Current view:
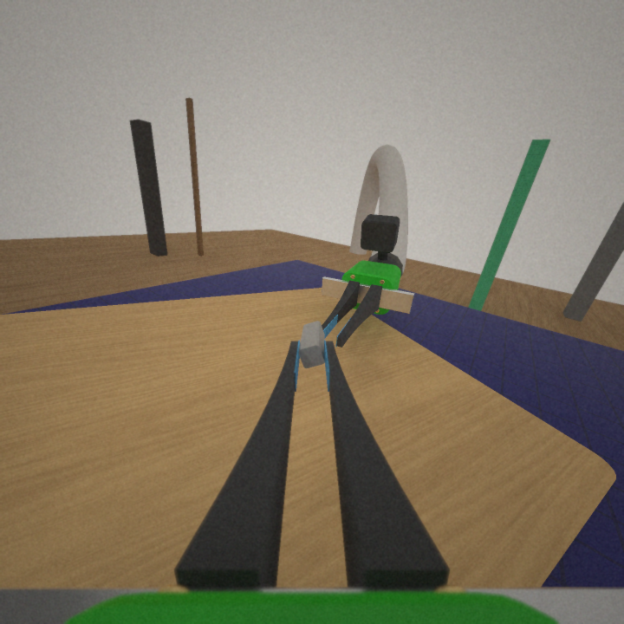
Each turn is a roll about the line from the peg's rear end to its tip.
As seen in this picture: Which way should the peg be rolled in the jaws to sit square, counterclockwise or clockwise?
clockwise
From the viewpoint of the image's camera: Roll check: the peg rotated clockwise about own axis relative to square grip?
no
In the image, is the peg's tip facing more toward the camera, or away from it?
away
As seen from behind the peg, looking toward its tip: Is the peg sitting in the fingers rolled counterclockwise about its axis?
yes
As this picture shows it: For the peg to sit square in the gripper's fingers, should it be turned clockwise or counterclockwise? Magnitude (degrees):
19° clockwise
